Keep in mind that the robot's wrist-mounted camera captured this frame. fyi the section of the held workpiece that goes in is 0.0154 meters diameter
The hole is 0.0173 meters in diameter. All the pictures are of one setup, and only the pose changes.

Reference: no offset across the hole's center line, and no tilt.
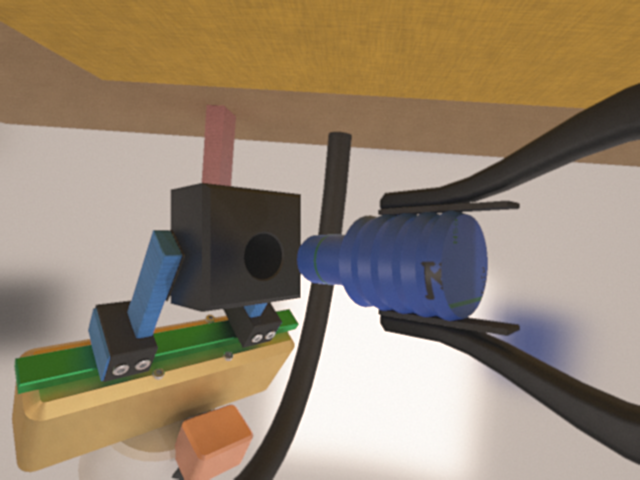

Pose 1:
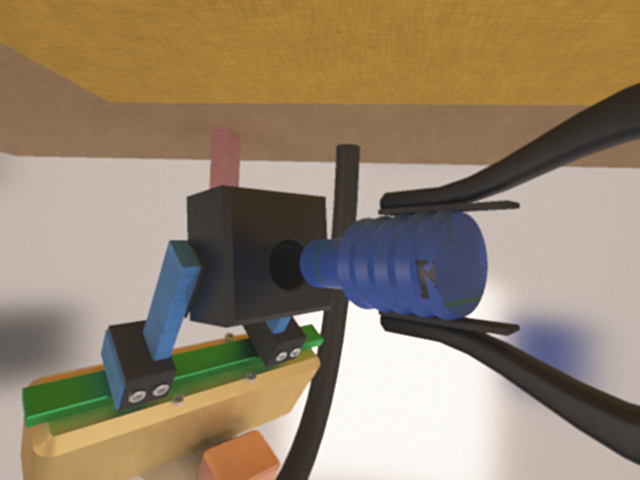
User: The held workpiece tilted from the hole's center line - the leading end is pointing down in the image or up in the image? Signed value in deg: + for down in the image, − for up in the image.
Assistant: -1
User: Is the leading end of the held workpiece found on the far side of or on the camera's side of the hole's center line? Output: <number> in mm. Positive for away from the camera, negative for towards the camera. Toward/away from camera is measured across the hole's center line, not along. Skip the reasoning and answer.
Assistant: 3.1
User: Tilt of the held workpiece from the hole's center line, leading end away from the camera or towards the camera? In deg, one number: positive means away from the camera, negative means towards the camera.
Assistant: 2
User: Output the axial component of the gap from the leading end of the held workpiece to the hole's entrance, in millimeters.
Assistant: 10.1 mm

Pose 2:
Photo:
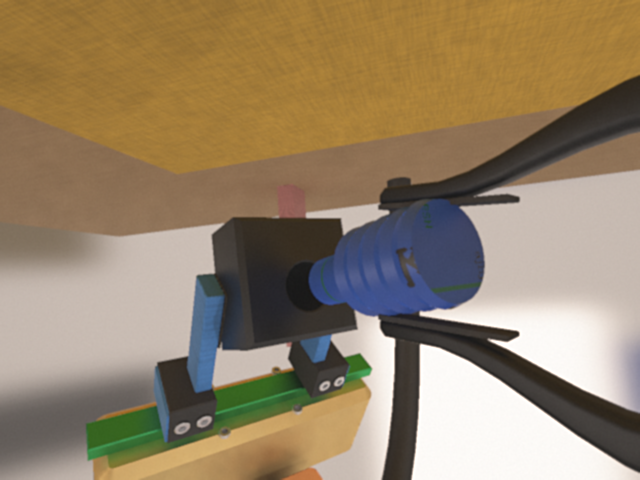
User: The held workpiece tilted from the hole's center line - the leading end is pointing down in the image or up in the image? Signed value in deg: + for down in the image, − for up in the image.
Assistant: 0
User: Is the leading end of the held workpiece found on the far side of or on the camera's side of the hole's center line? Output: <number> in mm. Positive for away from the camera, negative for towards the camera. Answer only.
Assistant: 2.3
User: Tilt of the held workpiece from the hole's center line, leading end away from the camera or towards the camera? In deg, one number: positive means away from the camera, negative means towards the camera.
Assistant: 0
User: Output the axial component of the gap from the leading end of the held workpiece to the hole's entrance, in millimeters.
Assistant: 8.9 mm

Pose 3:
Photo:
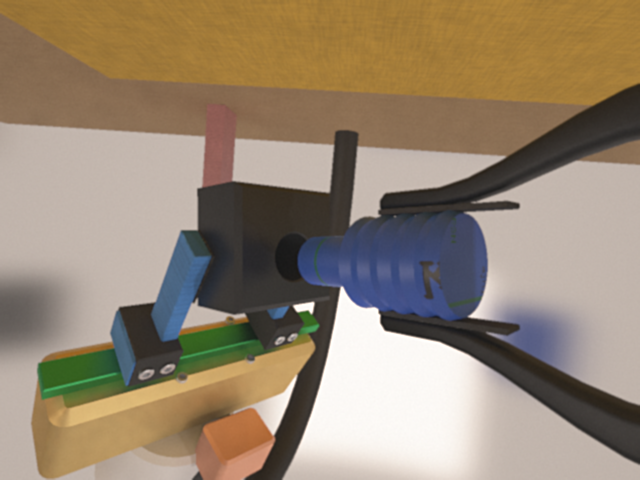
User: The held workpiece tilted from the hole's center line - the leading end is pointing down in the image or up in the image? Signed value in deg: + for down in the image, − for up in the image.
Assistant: 1
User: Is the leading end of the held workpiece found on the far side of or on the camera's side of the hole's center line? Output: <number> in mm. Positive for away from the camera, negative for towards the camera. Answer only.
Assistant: -4.6
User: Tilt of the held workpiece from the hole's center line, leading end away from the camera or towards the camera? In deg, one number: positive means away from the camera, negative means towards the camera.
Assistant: 1
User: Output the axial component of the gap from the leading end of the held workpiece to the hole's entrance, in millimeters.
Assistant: 15.5 mm

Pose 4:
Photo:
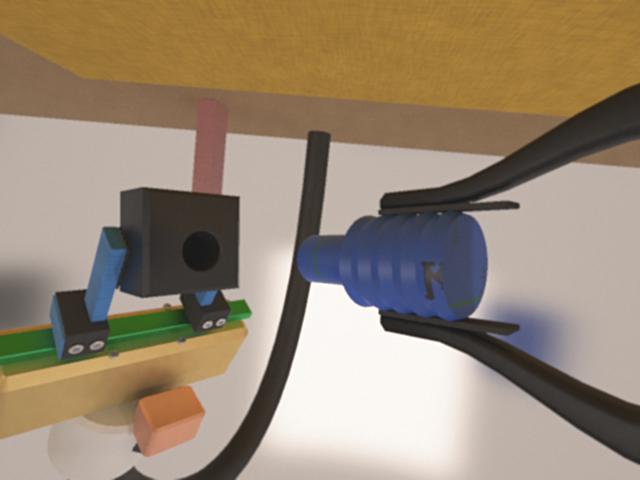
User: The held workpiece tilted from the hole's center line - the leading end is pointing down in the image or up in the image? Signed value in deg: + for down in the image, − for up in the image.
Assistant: 1
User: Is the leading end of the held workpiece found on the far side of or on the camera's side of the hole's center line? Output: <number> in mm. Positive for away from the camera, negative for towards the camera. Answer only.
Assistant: 5.1
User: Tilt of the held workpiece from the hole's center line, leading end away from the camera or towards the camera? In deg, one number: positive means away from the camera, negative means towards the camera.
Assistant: 1
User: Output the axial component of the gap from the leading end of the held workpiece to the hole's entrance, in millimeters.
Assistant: 63.3 mm

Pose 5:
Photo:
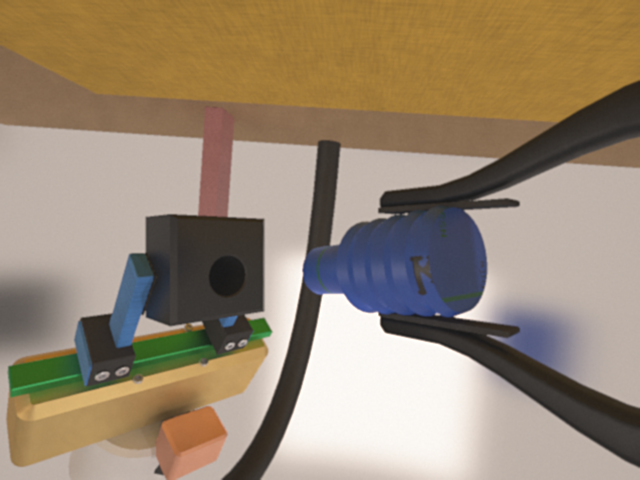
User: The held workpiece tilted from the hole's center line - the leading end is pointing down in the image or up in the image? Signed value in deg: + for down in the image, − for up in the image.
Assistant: 5
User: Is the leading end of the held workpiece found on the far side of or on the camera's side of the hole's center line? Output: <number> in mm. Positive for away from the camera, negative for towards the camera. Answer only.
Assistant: 1.1
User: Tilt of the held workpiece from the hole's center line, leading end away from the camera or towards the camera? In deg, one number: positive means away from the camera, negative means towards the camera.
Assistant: 6
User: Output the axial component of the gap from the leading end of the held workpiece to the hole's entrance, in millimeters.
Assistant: 53.9 mm

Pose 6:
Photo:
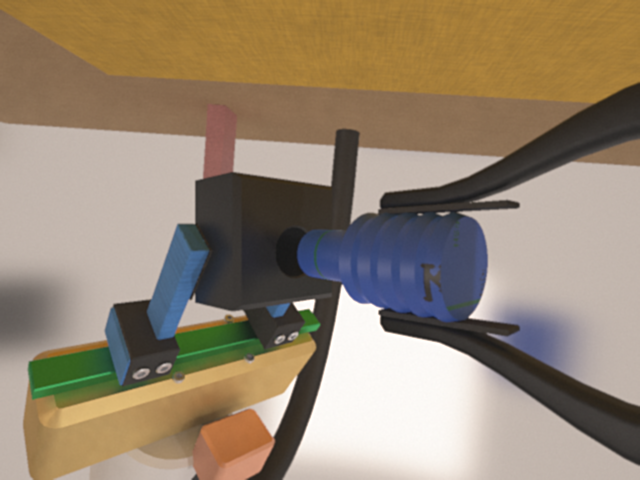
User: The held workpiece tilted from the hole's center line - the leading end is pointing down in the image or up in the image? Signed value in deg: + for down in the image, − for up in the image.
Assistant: -3
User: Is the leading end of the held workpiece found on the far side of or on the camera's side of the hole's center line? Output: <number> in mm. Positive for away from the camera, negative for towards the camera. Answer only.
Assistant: -1.8
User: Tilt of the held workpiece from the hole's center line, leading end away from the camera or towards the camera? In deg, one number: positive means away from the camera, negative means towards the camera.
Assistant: 0
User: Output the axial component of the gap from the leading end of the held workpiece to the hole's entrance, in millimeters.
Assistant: 11.3 mm
